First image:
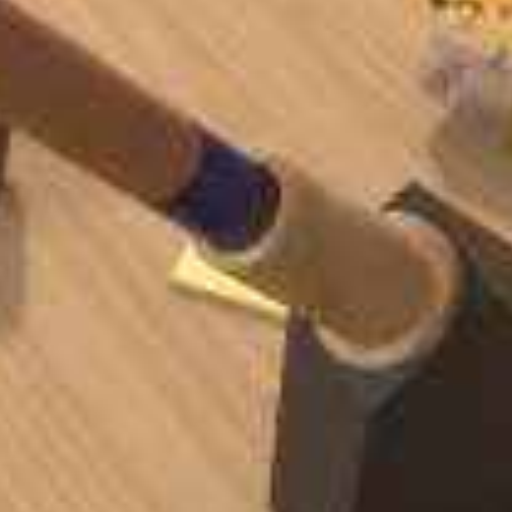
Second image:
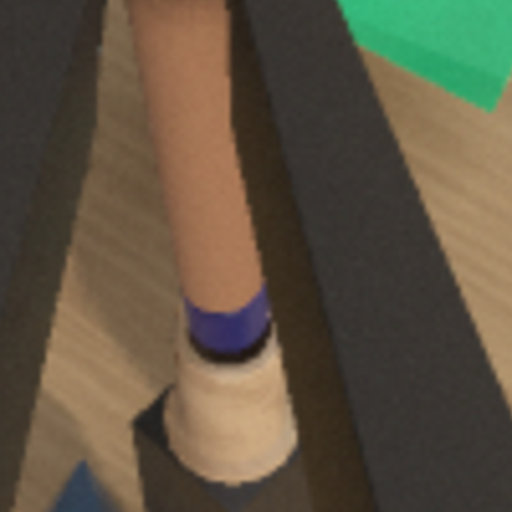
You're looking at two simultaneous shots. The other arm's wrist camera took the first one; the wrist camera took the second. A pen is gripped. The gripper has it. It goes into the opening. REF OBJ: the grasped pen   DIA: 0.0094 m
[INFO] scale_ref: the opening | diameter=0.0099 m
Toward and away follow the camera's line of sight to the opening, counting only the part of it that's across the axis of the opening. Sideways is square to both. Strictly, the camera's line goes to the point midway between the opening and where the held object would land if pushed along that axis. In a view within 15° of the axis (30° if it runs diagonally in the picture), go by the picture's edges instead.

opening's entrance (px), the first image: (238, 206)
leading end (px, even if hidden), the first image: (222, 196)
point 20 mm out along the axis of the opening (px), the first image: (114, 133)
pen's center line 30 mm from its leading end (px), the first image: (38, 81)
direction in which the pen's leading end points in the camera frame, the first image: [0.58, 0.38, 0.72]
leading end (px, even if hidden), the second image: (228, 317)
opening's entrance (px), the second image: (228, 327)
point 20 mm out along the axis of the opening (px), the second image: (225, 248)
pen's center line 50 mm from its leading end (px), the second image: (192, 86)
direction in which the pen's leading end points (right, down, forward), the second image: [0.03, 0.60, 0.80]
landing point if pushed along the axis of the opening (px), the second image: (228, 327)
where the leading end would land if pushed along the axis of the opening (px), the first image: (239, 206)

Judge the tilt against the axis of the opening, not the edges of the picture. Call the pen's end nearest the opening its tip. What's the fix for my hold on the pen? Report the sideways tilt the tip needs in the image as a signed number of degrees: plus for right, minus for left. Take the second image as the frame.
-2.8°

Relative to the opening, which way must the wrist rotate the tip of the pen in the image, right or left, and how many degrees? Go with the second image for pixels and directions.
Left, 2.8 degrees

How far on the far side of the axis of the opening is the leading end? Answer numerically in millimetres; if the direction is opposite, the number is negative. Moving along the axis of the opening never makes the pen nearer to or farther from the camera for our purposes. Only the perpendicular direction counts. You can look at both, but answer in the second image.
0.0

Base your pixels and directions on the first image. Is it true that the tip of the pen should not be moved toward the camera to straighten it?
No

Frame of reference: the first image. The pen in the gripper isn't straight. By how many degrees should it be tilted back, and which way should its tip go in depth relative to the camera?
2.5°, tip toward the camera
